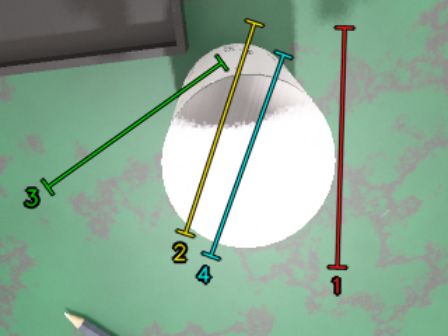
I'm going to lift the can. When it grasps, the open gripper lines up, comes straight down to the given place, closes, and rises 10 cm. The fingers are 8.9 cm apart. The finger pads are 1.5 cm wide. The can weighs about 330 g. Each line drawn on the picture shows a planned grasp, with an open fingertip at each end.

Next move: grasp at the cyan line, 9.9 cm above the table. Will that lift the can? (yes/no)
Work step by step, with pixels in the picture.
Open fingertips: (210, 256) and (283, 54)
Way in: clear.
The fingers overlap it by 2.3 cm from their tips.
Width at the pads: 6.5 cm
Once gripped, the pads press on it head-on.
Weight: about 330 g
Center of mass: (241, 131), 0.1 cm horizontally from the middle of where it's gripped
The pads can hold that.
Answer: yes
